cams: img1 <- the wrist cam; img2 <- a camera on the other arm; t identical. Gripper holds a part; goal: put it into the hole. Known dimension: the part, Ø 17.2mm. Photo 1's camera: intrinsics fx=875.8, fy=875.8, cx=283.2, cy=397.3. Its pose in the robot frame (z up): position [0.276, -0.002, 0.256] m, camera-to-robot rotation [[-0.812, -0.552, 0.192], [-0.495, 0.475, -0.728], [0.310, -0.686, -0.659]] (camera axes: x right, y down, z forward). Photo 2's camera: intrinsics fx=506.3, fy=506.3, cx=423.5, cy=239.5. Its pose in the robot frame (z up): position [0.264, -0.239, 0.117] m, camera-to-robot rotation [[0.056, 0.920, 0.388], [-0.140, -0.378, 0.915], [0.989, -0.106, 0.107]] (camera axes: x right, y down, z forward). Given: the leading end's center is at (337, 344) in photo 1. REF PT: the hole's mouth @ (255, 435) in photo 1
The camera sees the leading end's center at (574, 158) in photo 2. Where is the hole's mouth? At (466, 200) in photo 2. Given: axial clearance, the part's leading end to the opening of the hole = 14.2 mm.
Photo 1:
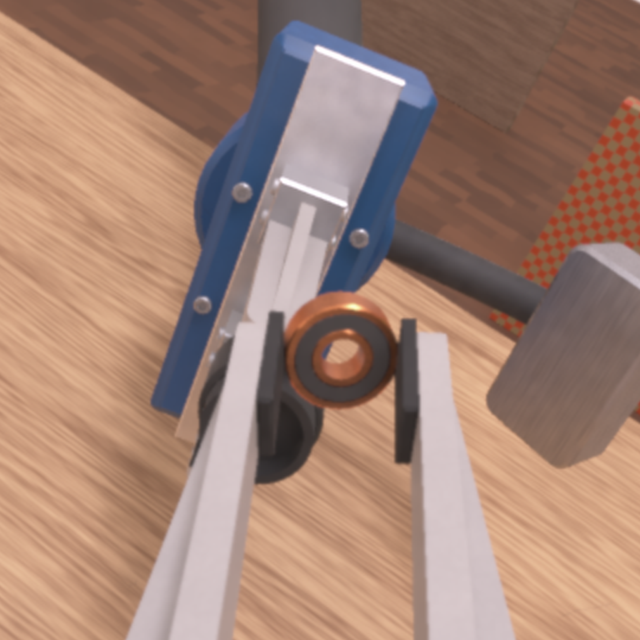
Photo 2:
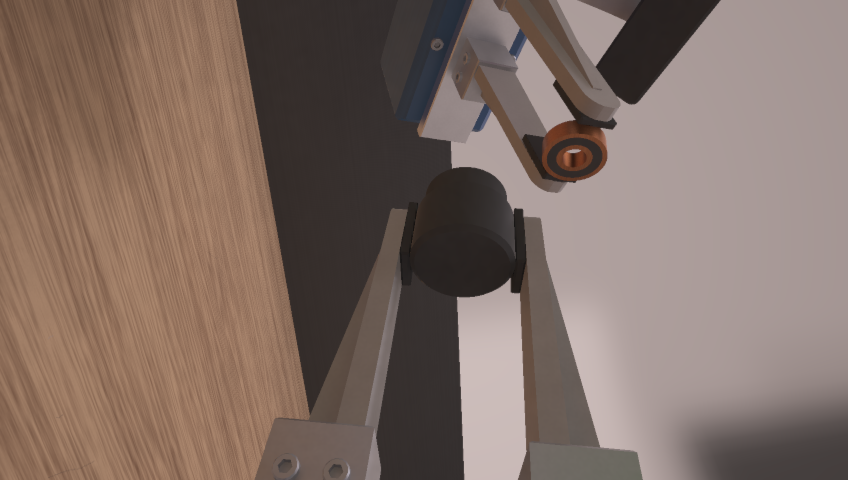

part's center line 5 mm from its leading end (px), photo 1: (341, 357)
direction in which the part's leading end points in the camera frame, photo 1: [-0.06, -0.45, 0.89]
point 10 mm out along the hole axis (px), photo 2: (467, 177)
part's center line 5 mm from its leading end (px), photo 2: (573, 146)
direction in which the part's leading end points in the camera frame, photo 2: [-0.15, 0.78, -0.61]
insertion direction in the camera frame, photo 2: [-0.10, 0.69, -0.71]
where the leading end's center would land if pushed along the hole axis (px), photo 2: (580, 191)
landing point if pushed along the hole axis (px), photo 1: (340, 310)

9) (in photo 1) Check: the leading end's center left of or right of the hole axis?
right

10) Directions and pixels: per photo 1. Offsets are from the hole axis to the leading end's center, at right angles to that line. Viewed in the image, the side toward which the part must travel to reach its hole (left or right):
Left

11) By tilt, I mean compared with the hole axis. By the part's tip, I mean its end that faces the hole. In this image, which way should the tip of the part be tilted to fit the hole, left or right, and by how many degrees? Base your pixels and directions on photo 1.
Right, 8 degrees

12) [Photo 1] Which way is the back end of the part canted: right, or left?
It's canted right.

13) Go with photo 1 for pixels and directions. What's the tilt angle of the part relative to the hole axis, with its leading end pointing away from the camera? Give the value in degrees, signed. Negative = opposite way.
1

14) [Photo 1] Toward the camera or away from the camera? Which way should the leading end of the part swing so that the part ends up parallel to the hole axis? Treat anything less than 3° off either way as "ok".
ok

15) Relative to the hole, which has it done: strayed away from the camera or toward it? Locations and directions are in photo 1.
toward

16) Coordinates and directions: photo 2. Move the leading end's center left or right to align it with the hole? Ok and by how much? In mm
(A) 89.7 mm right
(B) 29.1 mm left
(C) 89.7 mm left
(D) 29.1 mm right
B

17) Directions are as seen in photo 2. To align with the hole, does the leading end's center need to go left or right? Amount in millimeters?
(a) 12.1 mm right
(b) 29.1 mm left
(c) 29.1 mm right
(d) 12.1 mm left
b
